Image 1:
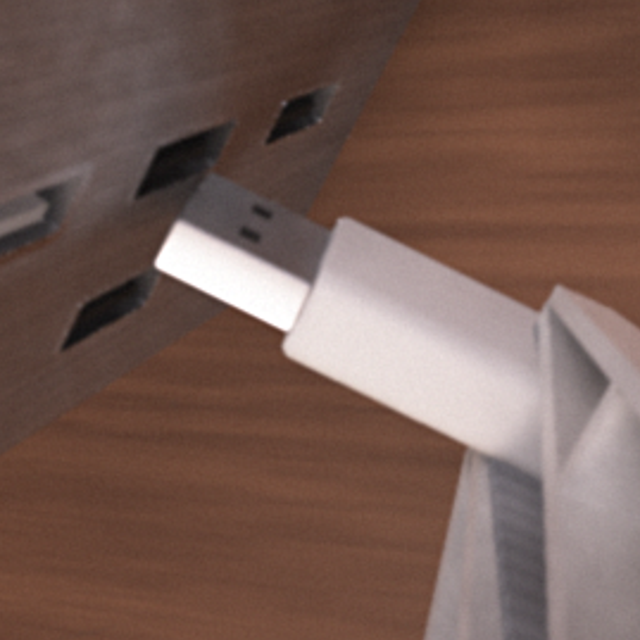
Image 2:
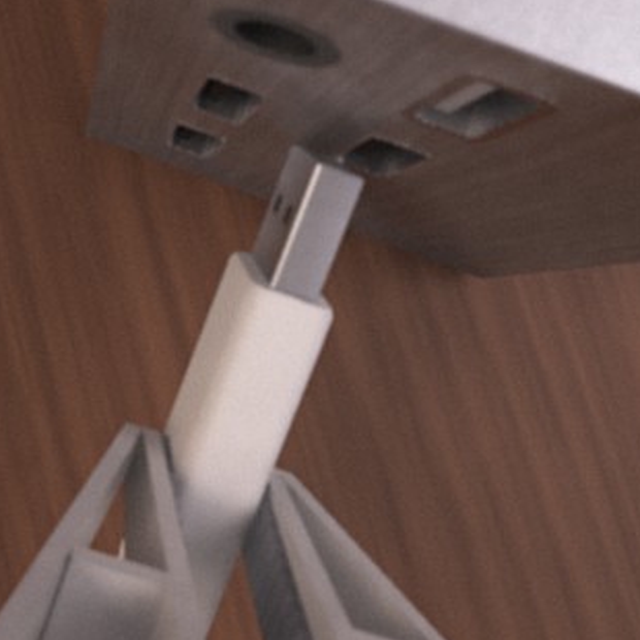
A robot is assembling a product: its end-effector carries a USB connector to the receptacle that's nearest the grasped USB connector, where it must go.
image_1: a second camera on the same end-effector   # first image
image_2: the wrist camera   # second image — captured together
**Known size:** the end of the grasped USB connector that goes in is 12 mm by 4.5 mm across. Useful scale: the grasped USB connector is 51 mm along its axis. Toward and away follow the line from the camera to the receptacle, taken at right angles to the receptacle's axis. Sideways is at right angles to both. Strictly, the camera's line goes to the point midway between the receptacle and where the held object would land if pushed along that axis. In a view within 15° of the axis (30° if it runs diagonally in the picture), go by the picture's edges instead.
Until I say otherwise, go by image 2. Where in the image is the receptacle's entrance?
[379, 157]

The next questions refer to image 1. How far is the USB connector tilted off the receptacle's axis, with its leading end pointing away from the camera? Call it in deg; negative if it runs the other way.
-15.3

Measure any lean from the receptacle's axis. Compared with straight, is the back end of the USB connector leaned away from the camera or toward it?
Away from the camera

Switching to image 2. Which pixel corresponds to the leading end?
[327, 160]

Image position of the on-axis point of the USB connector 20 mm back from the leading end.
[251, 355]

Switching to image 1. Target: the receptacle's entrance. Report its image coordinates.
[187, 157]

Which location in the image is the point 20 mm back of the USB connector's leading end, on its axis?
[398, 322]

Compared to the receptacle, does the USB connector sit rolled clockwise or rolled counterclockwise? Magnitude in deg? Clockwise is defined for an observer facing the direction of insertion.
3.8° clockwise

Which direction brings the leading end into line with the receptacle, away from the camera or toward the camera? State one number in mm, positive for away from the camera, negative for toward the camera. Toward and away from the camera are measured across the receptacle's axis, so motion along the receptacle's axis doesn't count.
-2.2

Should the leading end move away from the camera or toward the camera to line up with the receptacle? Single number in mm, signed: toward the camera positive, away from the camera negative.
2.2

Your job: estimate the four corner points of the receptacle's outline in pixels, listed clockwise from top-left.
[157, 146], [238, 117], [213, 167], [130, 201]

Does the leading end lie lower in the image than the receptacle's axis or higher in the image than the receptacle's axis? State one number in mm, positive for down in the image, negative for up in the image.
4.0

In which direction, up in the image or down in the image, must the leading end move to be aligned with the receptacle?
up

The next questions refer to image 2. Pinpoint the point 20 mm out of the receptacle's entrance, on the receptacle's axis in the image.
[314, 364]

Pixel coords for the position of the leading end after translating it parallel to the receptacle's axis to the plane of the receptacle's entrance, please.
[333, 140]

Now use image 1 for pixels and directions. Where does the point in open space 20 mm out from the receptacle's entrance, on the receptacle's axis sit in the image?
[385, 295]

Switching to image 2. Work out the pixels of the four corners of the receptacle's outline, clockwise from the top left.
[334, 158], [374, 135], [431, 156], [384, 176]

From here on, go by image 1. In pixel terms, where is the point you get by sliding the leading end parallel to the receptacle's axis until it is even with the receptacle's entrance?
[165, 202]

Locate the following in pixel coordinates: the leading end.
[183, 215]

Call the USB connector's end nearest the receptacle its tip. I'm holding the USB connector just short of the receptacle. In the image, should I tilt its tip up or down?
Up

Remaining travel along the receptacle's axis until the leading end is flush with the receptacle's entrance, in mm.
1.9 mm
